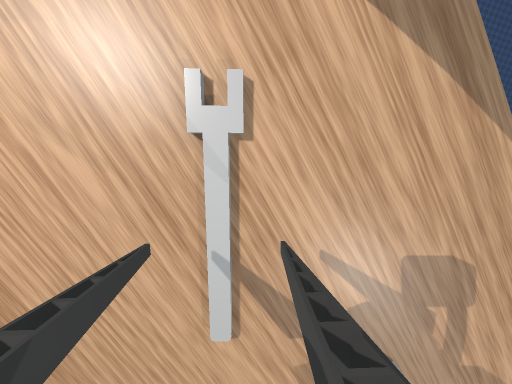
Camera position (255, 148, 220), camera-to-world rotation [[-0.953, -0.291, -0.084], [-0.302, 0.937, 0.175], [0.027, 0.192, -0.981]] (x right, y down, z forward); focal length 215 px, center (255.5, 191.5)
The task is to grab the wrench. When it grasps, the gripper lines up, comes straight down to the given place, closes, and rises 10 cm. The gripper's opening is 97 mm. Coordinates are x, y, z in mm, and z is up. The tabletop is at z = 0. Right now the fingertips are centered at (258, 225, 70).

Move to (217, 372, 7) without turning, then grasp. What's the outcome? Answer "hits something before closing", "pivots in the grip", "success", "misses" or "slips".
misses
